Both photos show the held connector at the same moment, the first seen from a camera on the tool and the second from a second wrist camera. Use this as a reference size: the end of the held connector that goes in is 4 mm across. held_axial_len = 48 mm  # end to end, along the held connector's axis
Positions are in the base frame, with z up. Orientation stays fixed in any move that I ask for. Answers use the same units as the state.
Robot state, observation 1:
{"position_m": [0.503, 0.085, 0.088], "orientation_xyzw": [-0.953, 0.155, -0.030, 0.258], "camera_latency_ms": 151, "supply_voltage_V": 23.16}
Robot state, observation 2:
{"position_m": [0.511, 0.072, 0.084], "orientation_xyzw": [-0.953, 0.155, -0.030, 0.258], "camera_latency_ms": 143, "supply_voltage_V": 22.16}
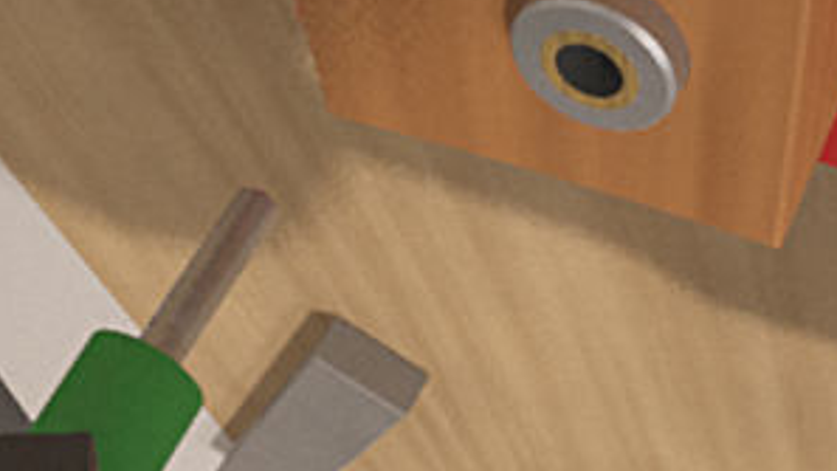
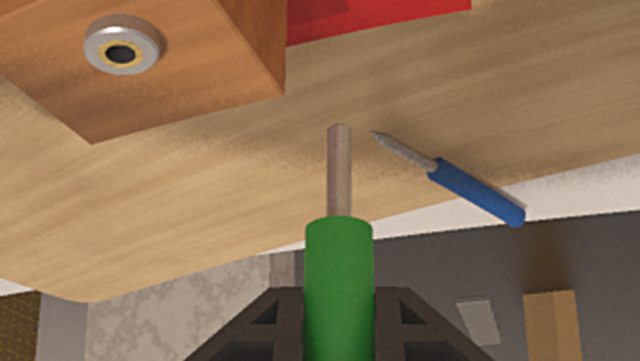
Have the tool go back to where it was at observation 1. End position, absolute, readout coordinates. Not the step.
[0.503, 0.085, 0.088]
